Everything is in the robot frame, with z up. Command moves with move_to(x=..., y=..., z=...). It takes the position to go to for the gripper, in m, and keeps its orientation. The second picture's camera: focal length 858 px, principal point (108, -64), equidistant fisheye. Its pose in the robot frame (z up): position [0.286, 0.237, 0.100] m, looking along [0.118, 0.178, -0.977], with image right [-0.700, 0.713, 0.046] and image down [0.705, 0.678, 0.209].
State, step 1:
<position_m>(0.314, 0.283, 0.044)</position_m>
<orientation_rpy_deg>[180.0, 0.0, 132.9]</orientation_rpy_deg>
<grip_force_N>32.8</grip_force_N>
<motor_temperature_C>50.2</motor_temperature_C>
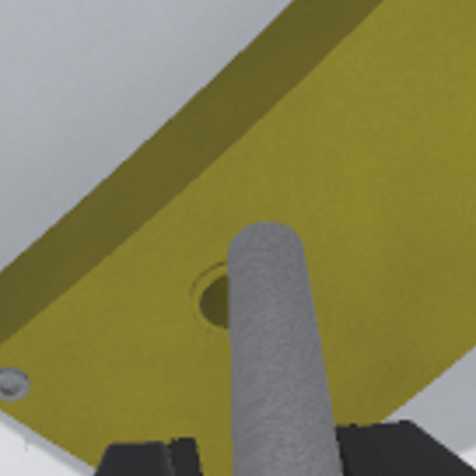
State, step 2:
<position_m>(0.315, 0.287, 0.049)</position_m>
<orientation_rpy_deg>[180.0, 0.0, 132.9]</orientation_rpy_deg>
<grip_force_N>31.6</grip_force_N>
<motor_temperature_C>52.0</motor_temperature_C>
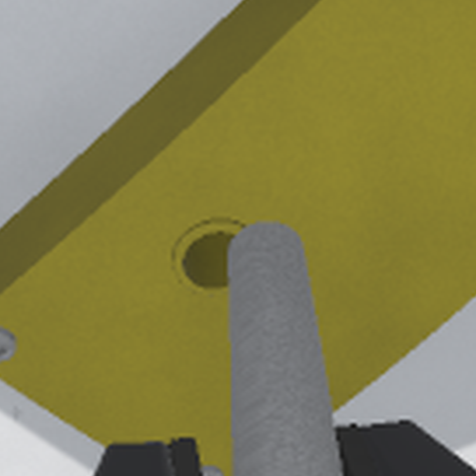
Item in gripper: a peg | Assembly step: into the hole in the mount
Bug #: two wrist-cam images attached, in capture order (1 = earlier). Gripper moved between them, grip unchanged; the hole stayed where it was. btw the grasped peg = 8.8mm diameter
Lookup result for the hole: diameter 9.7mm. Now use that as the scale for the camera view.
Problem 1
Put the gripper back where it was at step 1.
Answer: move_to(x=0.314, y=0.283, z=0.044)
